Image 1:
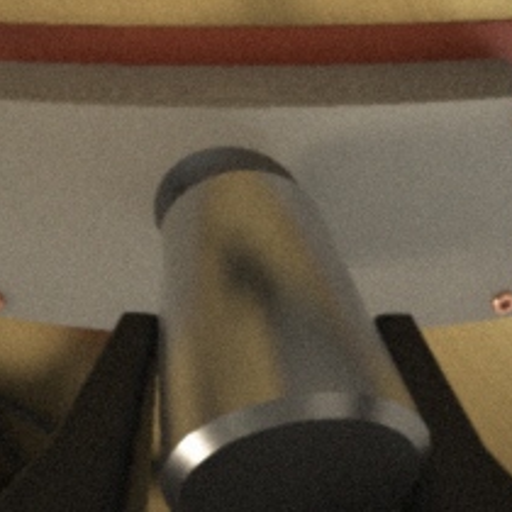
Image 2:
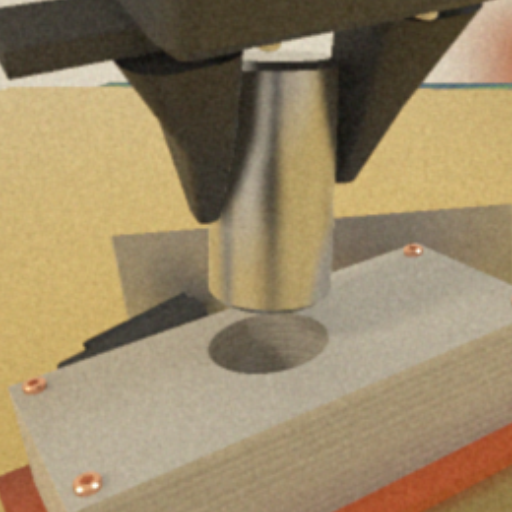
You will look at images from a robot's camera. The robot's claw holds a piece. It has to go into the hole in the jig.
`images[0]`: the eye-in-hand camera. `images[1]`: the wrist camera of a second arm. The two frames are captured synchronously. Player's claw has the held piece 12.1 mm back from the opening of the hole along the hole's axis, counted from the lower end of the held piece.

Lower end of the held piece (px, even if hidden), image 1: (242, 238)
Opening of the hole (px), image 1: (229, 214)
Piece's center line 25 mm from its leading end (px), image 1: (260, 320)
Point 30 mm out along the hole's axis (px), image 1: (219, 301)
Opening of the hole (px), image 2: (268, 341)
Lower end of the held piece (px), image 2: (269, 293)
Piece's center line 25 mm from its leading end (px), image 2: (271, 197)
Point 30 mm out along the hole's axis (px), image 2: (253, 232)
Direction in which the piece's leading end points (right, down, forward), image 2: [-0.01, 0.95, 0.31]
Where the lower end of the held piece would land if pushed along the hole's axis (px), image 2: (275, 335)
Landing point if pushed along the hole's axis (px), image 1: (244, 208)
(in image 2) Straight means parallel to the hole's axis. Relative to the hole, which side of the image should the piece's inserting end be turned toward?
Right
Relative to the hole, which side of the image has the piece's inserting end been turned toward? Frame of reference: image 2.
Left
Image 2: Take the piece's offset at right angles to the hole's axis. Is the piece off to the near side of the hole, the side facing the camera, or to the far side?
far
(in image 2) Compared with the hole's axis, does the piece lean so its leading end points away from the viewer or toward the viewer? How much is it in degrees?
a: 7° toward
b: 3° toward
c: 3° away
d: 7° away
b
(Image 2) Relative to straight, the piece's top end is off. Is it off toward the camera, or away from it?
away
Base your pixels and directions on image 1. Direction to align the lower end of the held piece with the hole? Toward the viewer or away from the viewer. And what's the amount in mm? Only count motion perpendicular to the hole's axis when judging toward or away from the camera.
Away, 2 mm
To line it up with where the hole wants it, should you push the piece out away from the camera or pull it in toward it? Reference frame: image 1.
Push out
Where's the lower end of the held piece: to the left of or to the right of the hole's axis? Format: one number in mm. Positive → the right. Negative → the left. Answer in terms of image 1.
+3
